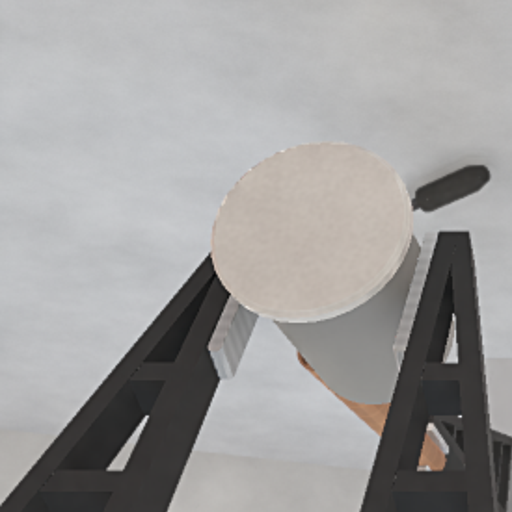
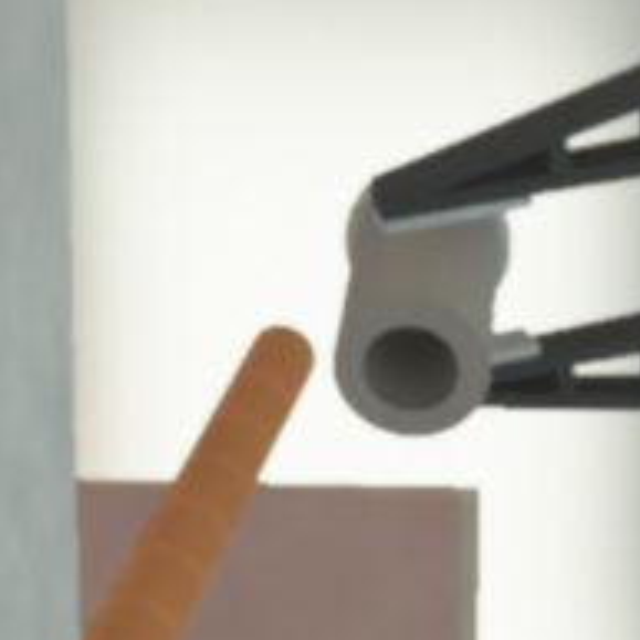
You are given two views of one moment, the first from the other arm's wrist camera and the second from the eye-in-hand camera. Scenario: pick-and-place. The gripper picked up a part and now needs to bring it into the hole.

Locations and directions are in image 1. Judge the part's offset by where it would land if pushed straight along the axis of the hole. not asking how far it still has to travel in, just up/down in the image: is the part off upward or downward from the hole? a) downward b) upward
b
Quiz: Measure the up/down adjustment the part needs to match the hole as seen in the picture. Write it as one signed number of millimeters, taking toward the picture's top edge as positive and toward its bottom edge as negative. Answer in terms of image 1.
-9.4 mm
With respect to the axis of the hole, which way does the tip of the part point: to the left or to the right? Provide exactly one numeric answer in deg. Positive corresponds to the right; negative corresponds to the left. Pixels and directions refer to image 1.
3
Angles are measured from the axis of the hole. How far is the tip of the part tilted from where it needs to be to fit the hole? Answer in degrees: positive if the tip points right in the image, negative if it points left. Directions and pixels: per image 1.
+3°
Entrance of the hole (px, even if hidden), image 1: (383, 336)
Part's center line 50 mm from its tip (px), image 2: (143, 617)
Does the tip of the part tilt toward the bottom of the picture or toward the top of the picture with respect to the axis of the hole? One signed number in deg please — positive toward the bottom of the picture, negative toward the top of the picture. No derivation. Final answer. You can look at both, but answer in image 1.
7
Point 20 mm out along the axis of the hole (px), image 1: (416, 386)
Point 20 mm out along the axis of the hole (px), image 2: (397, 460)
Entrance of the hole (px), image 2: (410, 369)
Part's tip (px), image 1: (319, 349)
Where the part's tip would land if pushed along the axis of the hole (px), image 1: (256, 270)
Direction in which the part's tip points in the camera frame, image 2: [0.12, -0.59, 0.80]
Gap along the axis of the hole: 29.8 mm
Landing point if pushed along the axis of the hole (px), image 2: (313, 223)
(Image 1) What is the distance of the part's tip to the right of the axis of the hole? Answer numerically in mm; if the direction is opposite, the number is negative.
-18.6
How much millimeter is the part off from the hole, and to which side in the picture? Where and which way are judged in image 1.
18.6 mm to the left
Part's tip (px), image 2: (283, 354)
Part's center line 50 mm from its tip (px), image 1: (382, 413)
